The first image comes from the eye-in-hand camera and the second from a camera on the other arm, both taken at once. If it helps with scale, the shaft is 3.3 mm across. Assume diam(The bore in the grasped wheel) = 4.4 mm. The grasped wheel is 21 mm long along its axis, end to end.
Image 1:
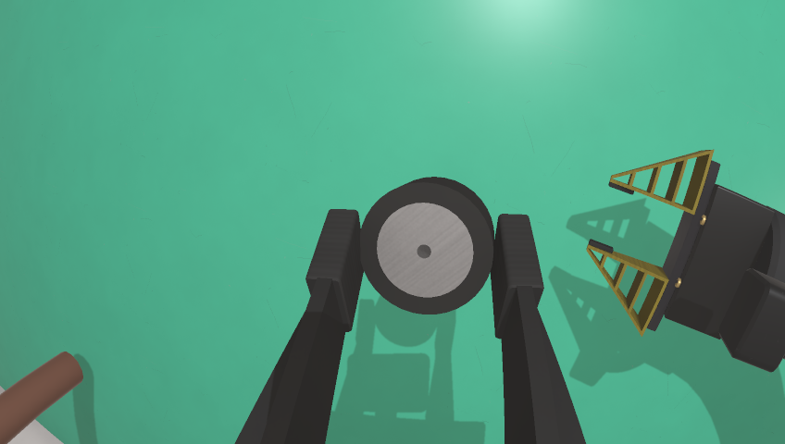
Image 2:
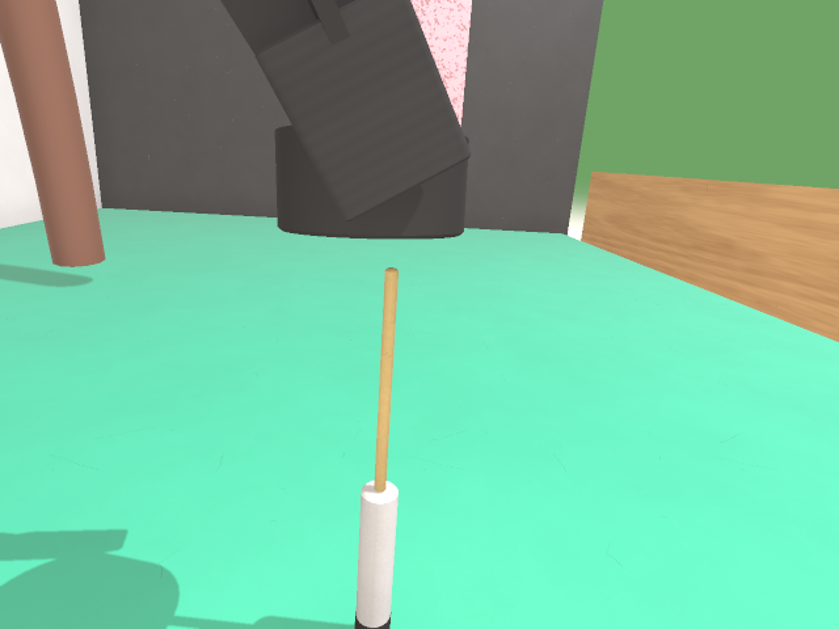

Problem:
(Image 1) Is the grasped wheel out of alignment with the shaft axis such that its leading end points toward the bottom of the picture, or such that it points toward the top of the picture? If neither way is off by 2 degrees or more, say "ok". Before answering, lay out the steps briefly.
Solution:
Leading end at (434,236)
20 mm back along its center line: (424,250)
If it were straight, that would be at (429,250)
The difference has a component of 1.1 px toward the bottom of the picture
At about 3.16 px/mm, that's 1.1 / 3.16 = 0.3 mm
Its back end leans asin(0.3 / 20) = 1° that way, so its leading end points toward the top of the picture
Answer: ok

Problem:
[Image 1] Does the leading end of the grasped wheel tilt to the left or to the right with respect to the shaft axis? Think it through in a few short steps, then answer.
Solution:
Leading end at (434,236)
20 mm back along its center line: (424,250)
If it were straight, that would be at (429,250)
The difference has a component of 4.7 px to the left
At about 3.26 px/mm, that's 4.7 / 3.26 = 1.4 mm
Its back end leans asin(1.4 / 20) = 4° that way, so its leading end points to the right
Answer: Right

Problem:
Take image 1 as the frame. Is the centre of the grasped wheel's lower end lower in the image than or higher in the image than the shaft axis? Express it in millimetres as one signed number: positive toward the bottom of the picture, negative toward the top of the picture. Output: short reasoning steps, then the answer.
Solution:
Leading end at (434,236), shaft at (437,217)
Gap along the axis ≈ 8.6 mm
Pushed straight on, it lands at (436,231)
Its miss has a component of 13.4 px toward the bottom of the picture
Scale that way ≈ 2.63 px/mm
Offset = 13.4 / 2.63 = 5.1 mm
Answer: 5.1

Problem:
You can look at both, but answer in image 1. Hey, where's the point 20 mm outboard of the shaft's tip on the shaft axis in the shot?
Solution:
(432,228)

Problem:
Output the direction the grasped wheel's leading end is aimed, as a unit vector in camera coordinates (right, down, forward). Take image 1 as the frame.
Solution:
[0.26, -0.19, 0.95]

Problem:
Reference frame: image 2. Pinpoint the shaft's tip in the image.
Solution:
(391,268)

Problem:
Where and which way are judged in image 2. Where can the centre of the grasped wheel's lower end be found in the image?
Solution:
(372,231)

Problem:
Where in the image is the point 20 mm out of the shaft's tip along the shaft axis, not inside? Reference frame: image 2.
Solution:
(396,181)

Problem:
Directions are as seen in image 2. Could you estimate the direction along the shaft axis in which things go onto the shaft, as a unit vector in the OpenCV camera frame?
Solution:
[-0.07, 0.95, 0.29]

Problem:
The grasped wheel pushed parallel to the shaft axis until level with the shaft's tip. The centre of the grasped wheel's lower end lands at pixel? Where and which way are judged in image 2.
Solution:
(370,268)

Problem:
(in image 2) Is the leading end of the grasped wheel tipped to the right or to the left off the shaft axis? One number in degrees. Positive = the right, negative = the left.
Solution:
2
